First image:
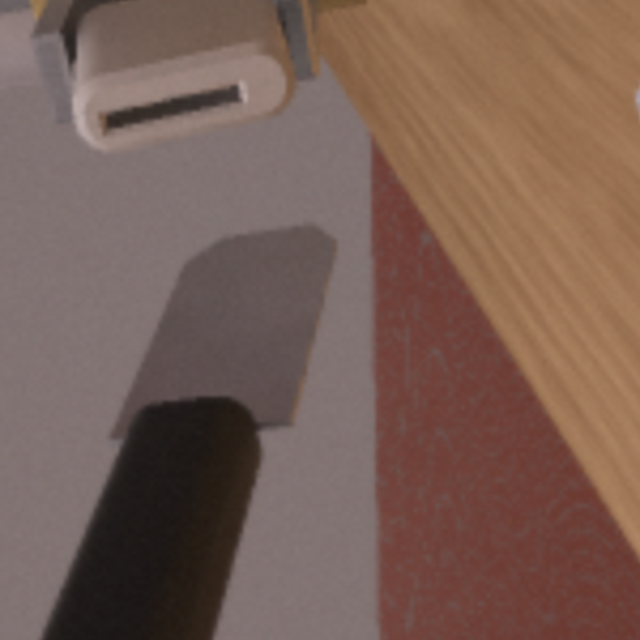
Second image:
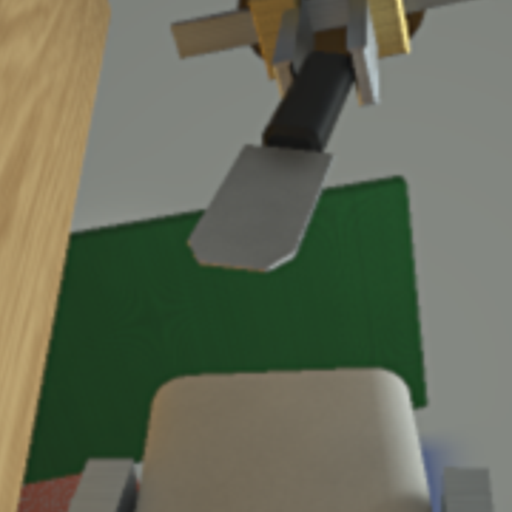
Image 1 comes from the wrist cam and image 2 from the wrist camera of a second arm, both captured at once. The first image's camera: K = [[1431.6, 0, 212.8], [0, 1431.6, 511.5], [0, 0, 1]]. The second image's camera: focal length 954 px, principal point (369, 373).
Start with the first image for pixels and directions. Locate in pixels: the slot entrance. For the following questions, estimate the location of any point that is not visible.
(173, 109)
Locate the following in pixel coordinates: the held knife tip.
(267, 232)
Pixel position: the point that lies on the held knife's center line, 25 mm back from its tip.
(242, 307)
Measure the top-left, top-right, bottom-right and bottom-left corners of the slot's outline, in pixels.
(103, 115), (239, 85), (242, 102), (107, 132)
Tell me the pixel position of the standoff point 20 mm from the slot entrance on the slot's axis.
(177, 150)
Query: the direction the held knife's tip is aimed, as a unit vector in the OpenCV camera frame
[0.18, -0.58, 0.79]
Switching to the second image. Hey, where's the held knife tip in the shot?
(232, 266)
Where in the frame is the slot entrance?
(297, 405)
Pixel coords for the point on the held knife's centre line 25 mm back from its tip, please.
(259, 210)
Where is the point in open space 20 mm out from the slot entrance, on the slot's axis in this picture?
(294, 339)
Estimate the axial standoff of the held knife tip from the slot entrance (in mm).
53
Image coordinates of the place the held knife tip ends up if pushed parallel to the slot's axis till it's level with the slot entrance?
(222, 422)
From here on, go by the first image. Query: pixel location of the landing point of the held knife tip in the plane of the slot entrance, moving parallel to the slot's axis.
(242, 109)
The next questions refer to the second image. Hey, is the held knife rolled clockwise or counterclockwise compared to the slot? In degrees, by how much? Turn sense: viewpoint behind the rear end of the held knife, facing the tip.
2.5° counterclockwise
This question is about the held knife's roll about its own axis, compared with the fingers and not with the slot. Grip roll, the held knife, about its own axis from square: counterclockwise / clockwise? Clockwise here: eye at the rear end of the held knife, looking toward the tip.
counterclockwise
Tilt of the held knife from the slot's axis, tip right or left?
left
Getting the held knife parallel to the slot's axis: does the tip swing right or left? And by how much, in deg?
13.0° right
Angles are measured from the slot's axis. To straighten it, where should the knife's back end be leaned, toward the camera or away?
It should be leaned away from the camera.
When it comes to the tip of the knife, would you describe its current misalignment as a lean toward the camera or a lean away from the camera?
Away
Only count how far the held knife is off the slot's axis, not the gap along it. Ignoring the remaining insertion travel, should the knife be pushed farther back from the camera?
No.
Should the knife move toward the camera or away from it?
toward
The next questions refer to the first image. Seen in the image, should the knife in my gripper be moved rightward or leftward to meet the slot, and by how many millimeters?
Leftward, 13 mm
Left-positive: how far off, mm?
-13 mm
